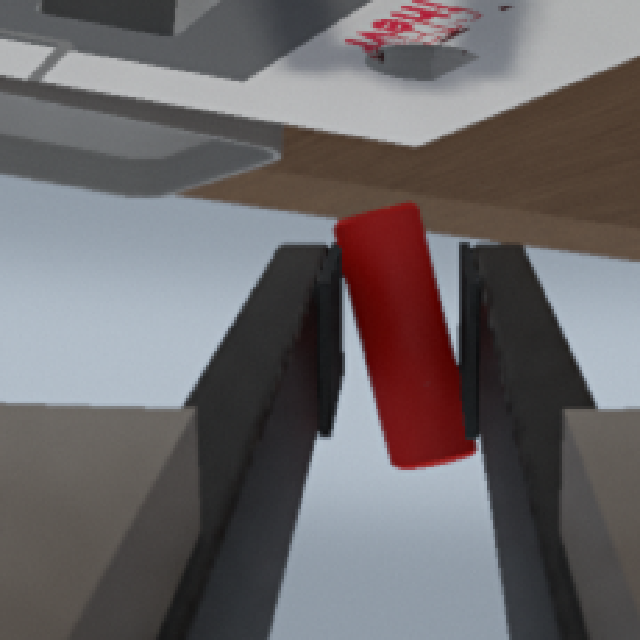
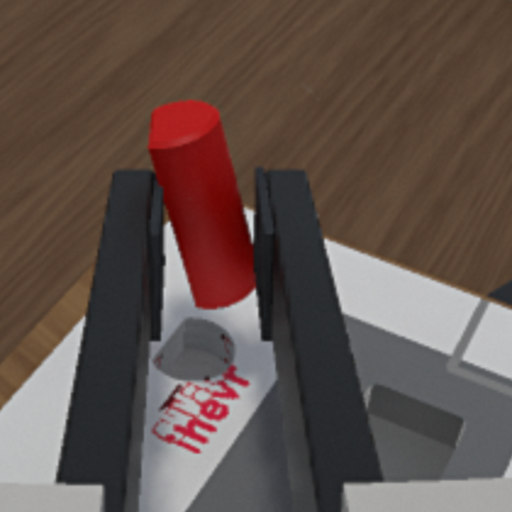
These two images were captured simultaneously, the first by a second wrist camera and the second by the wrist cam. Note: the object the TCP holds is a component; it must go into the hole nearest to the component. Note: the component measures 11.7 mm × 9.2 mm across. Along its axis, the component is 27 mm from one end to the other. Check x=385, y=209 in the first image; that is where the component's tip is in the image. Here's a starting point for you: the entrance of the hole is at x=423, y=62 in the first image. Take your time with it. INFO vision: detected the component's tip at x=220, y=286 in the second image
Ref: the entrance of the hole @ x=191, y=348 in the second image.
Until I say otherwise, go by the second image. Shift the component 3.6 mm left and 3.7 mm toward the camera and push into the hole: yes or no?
No. That move goes the wrong way. Tilt the component's rear end 16° right and 9° toward the camera, pivoting on its tip. Twist it 29° clockwise, as seen from its rear end. Move the component 3.6 mm left and 3.7 mm away from the camera. Then push it straight in.
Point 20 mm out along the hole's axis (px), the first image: x=417, y=242
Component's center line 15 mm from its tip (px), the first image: x=419, y=349
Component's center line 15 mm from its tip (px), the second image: x=195, y=196
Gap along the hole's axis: 17.4 mm
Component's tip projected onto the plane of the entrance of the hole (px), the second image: x=214, y=368
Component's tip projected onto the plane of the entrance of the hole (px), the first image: x=392, y=50
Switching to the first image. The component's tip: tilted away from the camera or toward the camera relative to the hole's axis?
Toward
